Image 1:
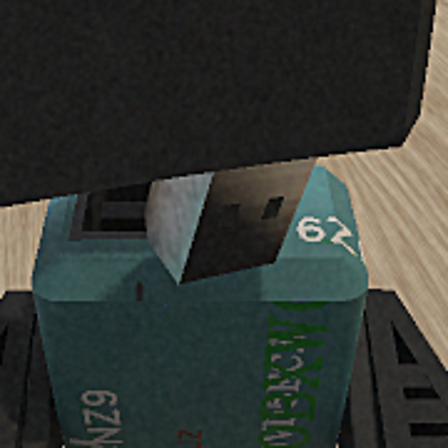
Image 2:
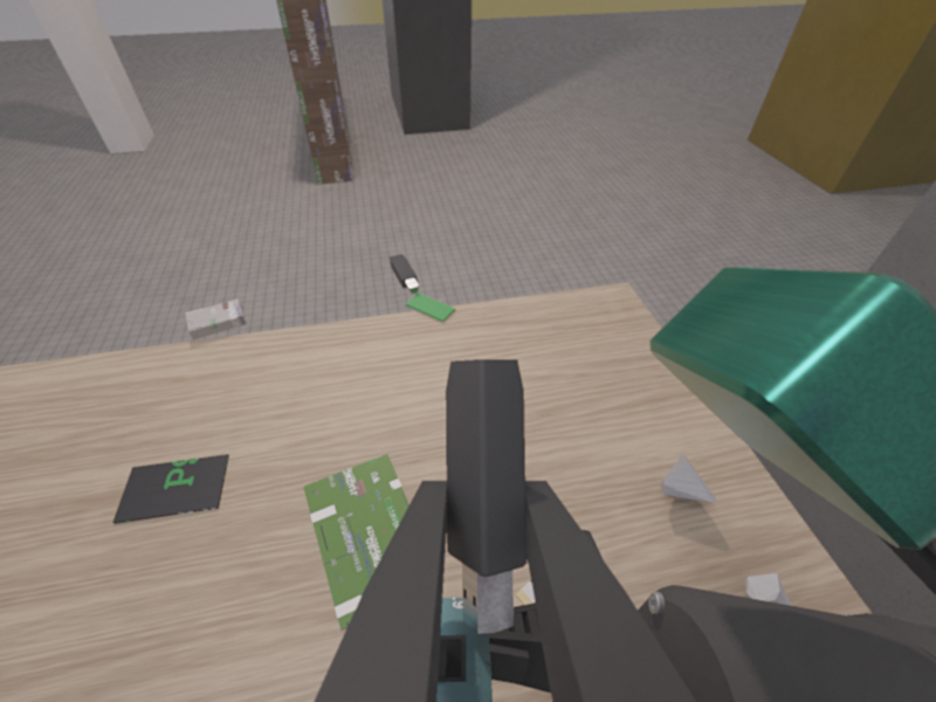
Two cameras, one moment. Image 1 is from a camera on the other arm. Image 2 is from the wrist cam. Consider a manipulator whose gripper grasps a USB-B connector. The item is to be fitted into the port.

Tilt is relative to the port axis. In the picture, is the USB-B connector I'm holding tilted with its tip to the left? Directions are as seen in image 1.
Yes
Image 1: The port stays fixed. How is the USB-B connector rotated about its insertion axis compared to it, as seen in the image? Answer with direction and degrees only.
counterclockwise 31 degrees
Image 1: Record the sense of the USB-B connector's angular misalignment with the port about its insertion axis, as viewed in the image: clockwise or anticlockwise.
anticlockwise
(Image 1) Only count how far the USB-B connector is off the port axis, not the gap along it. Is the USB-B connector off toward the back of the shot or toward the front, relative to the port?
Toward the front
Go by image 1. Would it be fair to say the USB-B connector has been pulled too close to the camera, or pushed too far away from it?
pulled
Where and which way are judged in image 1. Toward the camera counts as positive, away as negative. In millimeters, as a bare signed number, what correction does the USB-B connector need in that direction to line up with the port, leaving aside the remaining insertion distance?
-9.1
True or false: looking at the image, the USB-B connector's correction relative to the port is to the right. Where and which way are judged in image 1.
False
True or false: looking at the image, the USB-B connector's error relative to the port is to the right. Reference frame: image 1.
True
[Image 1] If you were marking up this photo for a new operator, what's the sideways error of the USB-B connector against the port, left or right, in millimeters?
Right, 4.6 mm
